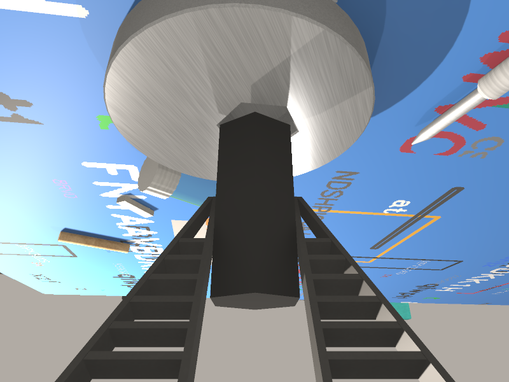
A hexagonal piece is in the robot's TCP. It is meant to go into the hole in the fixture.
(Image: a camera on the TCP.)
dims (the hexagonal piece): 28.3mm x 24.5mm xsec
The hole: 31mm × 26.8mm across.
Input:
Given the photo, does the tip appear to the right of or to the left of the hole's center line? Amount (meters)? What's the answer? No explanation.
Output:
Left, 0.001 m
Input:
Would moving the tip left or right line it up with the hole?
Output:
Right
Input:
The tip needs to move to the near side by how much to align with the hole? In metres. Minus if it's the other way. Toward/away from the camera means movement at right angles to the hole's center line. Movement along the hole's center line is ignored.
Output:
-0.005
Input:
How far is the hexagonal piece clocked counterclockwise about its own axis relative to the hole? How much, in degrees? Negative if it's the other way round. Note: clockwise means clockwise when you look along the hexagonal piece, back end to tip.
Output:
-22
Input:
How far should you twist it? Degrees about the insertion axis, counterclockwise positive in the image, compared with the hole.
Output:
+22
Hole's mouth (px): (258, 128)
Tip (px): (255, 136)
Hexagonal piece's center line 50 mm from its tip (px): (255, 273)
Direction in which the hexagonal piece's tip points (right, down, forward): [0.00, -0.89, 0.46]
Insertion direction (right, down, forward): [0.00, -0.89, 0.46]
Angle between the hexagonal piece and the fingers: 31°
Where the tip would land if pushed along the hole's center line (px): (255, 120)
